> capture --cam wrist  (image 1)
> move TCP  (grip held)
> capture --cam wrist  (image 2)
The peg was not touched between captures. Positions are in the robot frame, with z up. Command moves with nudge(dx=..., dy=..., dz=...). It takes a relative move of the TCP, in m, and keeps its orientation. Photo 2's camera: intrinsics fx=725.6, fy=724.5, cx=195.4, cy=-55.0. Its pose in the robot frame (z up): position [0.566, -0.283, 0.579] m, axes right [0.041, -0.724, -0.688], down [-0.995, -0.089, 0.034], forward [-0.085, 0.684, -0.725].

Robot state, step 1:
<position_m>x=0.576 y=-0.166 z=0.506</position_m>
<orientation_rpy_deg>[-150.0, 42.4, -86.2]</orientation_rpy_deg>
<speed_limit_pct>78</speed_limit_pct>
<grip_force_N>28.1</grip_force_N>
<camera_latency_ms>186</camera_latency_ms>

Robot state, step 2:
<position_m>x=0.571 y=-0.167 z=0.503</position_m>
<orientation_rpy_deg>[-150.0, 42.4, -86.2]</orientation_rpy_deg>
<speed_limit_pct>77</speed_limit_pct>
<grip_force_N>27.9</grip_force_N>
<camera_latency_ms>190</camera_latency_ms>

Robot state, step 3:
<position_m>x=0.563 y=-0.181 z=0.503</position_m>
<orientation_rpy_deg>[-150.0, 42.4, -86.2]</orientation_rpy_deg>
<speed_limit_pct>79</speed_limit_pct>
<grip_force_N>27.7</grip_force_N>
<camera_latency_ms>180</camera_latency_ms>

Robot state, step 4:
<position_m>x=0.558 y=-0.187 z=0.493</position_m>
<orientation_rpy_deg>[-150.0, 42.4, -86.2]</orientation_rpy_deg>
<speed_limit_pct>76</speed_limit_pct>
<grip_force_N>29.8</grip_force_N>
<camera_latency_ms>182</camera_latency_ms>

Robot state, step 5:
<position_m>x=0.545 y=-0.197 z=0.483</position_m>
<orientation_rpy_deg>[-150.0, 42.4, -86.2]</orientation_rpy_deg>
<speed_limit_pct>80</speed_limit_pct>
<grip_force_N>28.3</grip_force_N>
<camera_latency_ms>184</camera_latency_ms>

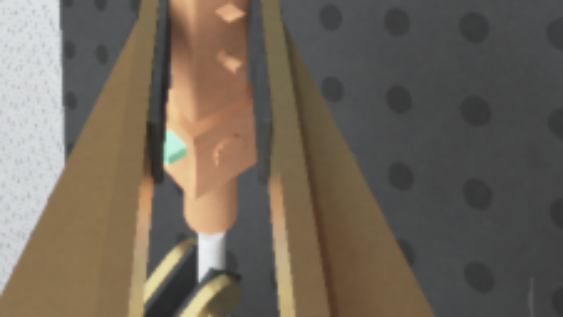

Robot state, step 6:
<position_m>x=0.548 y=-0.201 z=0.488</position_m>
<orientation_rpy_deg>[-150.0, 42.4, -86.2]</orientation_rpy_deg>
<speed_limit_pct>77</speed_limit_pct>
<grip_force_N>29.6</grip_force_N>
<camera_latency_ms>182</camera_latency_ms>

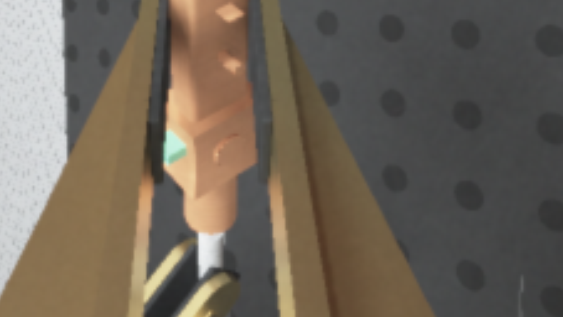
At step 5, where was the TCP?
x=0.545 y=-0.197 z=0.483
